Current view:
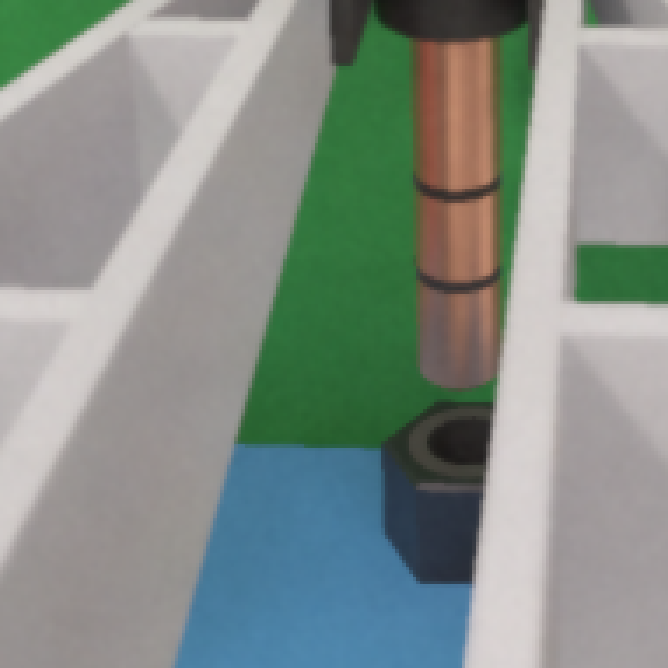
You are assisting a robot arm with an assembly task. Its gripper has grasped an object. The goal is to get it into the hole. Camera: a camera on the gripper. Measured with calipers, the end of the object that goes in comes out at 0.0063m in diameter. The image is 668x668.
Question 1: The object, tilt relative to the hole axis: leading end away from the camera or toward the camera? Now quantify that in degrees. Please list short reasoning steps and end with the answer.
If it were straight, the object would be seen about 59° from end-on
It's seen about 54° from end-on
Its tail end leans 59 - 54 = 5° toward the camera, so its leading end points away from the camera
So: 5 deg away
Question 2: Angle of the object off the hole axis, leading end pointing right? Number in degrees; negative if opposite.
0
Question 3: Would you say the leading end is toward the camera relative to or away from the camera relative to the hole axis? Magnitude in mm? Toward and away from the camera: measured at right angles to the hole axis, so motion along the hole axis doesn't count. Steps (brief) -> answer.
Leading end at [460, 372], hole at [470, 441]
Gap along the axis ≈ 11.8 mm
Pushed straight in, it lands at [462, 509]
Its miss has a component of 67.8 px toward the camera
Scale that way ≈ 7.32 px/mm
Offset = 67.8 / 7.32 = 9.3 mm
So: 9.3 mm toward
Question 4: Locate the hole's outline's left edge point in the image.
[426, 442]
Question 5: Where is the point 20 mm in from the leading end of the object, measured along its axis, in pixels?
[457, 136]
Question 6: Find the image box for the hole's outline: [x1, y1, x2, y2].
[426, 417, 513, 466]
